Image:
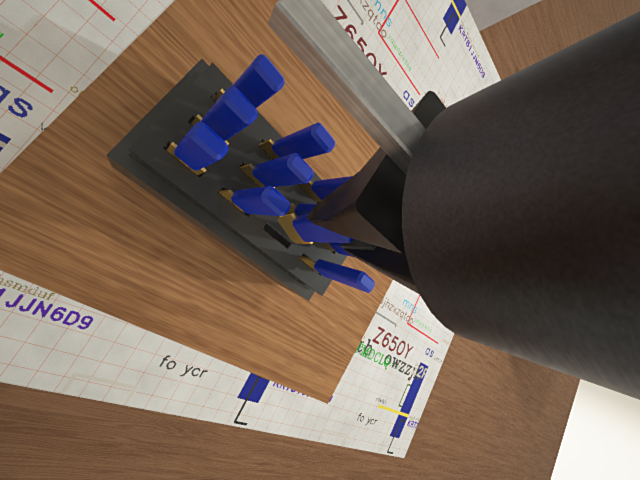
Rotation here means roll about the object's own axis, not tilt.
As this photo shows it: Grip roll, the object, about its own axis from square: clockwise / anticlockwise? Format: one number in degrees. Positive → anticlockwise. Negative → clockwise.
-17
